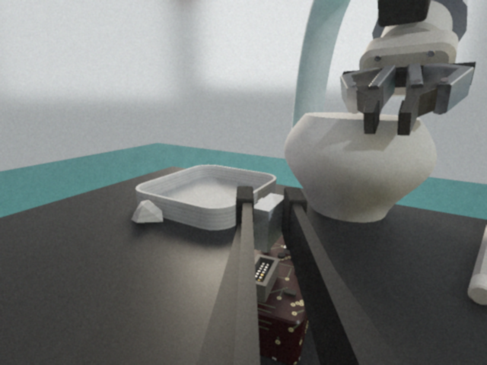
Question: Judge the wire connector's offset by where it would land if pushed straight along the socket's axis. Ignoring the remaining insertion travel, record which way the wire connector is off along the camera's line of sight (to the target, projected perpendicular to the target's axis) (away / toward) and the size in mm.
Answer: Toward, 1.8 mm
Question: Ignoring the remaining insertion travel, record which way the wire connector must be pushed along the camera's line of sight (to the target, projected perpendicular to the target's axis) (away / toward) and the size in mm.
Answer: Away, 1.8 mm
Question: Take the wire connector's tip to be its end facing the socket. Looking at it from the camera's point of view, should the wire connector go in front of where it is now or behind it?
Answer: behind
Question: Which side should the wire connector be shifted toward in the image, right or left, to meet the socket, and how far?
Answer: Left, 2.1 mm
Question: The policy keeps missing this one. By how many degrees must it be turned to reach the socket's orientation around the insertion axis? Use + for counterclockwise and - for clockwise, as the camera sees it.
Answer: 6°
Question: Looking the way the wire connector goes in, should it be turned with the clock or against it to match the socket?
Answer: Against it
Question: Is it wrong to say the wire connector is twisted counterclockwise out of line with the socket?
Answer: Yes
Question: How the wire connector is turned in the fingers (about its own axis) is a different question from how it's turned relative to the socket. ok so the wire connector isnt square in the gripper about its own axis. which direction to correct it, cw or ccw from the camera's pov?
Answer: ccw
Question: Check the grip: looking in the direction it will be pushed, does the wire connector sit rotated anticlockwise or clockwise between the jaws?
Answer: It sits rotated clockwise between the jaws.
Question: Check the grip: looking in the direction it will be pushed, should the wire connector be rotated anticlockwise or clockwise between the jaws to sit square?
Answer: It should be rotated anticlockwise between the jaws.
